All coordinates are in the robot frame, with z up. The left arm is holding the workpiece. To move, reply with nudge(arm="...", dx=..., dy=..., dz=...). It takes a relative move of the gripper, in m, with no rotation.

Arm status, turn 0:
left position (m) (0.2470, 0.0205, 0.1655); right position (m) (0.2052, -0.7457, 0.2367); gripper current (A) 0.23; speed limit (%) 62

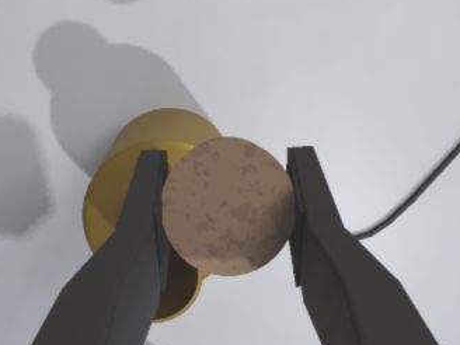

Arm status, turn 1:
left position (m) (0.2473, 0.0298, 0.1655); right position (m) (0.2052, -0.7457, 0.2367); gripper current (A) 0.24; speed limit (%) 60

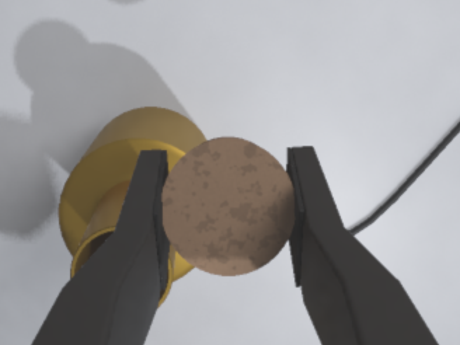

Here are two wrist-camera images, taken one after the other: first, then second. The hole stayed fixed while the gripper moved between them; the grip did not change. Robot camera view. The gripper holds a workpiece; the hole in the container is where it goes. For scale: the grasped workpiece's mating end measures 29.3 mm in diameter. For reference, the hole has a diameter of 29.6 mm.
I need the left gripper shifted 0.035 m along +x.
nudge(arm="left", dx=0.0350, dy=0.0000, dz=0.0000)
